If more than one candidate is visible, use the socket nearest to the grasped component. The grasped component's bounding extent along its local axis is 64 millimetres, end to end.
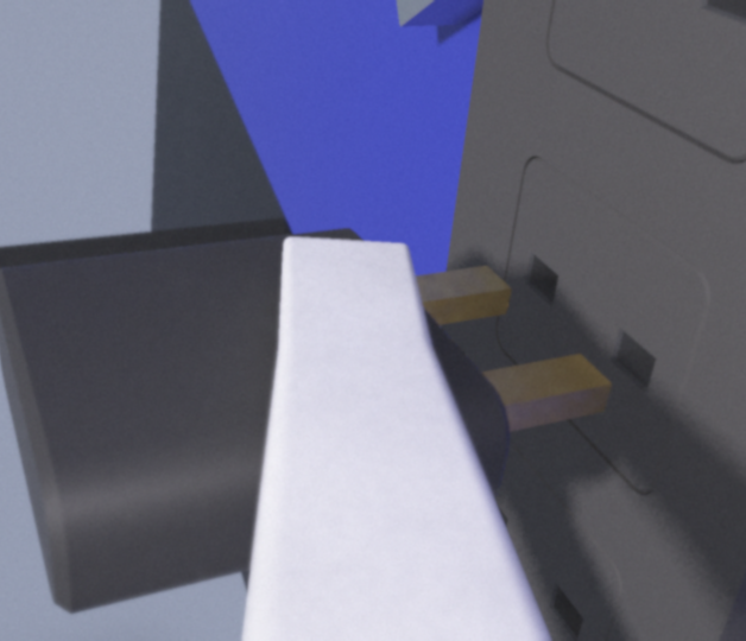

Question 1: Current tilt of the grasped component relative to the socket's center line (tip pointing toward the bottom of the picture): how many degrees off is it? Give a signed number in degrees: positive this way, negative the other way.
-1

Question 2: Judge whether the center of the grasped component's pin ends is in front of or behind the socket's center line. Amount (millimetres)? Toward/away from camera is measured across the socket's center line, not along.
5.2 mm in front

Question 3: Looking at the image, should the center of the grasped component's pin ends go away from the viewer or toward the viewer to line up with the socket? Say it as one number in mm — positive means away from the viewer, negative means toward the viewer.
5.2

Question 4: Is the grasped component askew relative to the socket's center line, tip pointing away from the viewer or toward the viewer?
Away

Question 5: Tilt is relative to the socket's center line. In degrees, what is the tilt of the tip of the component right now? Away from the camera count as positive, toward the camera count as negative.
+2°
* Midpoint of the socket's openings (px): (584, 317)
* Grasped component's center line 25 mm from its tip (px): (365, 363)
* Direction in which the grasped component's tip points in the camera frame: [0.92, -0.14, 0.36]
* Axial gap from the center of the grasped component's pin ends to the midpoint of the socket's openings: 9.7 mm
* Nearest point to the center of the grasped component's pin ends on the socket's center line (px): (521, 326)
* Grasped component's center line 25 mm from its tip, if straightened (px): (362, 360)
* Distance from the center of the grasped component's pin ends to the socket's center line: 5.3 mm
